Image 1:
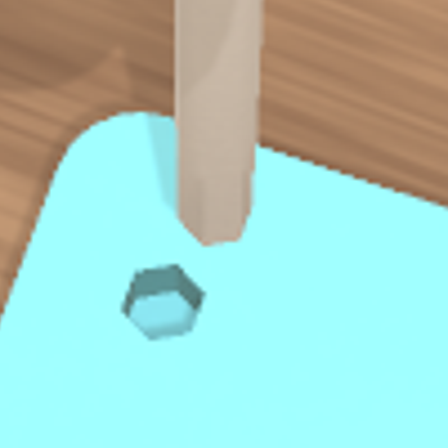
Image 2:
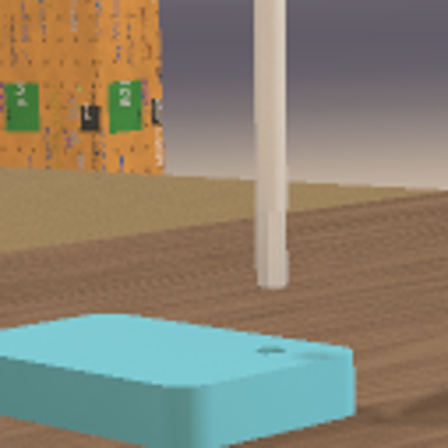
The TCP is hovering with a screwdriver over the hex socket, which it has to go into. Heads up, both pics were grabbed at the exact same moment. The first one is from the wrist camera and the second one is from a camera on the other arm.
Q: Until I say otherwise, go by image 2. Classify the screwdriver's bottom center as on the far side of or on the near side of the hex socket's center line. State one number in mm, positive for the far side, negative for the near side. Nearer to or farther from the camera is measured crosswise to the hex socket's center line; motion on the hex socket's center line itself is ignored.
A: -3.3

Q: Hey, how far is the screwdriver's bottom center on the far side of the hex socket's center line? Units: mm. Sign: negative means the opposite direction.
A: -3.3

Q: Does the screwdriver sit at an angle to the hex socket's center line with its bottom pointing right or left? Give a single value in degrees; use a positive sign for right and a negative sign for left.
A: -0.8

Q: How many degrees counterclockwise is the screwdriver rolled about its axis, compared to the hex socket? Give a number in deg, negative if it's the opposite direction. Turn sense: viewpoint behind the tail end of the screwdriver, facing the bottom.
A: 0.0

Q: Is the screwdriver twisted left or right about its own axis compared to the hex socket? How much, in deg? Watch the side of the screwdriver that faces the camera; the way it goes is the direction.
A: 0.0°
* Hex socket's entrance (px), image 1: (162, 302)
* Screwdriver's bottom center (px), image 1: (215, 214)
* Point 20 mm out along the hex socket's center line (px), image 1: (162, 176)
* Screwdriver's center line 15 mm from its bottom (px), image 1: (216, 107)
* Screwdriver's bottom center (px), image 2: (271, 287)
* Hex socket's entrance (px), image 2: (269, 350)
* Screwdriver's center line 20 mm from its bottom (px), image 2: (270, 132)
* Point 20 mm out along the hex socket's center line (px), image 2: (265, 199)
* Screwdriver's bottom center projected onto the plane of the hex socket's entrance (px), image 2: (273, 355)
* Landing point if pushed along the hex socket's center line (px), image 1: (213, 269)
